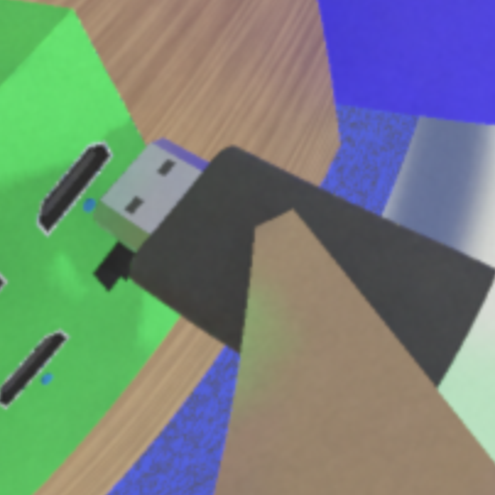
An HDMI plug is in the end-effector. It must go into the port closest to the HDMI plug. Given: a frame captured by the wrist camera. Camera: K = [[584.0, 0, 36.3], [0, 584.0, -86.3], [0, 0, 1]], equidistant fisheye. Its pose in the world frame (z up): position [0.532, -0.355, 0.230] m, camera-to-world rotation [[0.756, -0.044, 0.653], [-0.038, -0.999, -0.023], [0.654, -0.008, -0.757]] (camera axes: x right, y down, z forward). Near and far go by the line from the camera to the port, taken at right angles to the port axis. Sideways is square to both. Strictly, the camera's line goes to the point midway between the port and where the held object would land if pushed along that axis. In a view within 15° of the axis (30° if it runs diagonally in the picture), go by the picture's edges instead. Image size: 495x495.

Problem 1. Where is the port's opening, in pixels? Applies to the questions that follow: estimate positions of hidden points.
[73, 184]

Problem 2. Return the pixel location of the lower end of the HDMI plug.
[128, 177]

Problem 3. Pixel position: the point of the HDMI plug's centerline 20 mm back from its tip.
[259, 256]

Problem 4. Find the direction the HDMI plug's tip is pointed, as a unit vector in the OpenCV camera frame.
[-0.64, -0.22, 0.73]

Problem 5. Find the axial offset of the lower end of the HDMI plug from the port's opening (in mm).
6.9

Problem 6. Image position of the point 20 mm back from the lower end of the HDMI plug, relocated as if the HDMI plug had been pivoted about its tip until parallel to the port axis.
[268, 224]

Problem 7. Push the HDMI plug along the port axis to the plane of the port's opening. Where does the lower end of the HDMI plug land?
[89, 163]

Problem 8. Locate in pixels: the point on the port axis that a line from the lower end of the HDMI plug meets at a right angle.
[111, 200]

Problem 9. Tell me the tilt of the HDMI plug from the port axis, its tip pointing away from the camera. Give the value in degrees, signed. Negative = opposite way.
-8

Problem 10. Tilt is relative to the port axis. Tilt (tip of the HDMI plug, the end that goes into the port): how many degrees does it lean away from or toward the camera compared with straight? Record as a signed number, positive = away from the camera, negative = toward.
-8°

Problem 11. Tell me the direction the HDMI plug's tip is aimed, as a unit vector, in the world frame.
[0.00, 0.23, -0.97]

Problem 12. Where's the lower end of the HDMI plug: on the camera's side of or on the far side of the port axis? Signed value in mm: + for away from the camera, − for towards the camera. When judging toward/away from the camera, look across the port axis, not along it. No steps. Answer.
1.4

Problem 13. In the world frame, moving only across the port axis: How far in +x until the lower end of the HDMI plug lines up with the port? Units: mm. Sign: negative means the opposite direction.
-3.2

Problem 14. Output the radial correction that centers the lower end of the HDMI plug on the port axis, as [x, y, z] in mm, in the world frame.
[-3.2, -2.0, 0.0]
